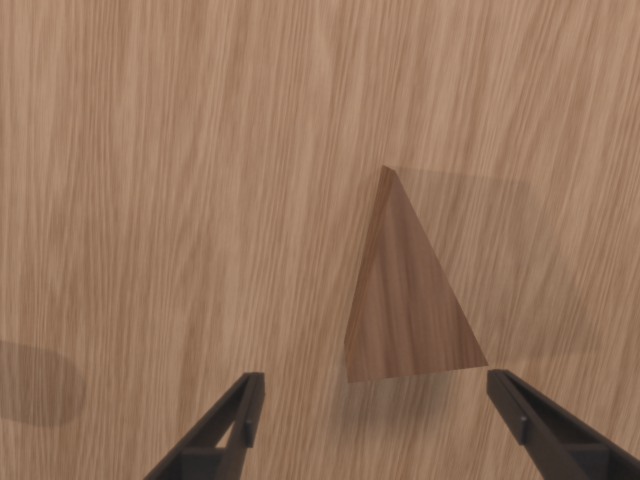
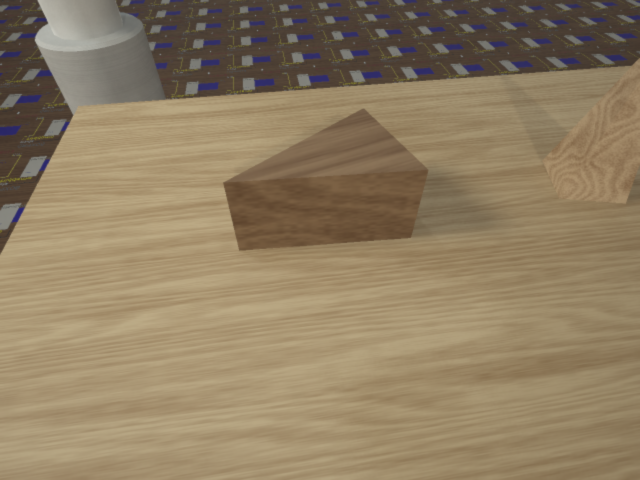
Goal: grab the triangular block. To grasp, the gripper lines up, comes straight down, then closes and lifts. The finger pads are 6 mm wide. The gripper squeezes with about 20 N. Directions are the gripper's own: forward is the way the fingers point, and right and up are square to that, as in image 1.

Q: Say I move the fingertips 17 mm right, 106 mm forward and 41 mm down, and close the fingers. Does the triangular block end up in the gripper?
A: No

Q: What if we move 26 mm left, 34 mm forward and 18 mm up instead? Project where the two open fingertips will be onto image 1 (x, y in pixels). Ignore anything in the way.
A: (184, 269) and (358, 267)
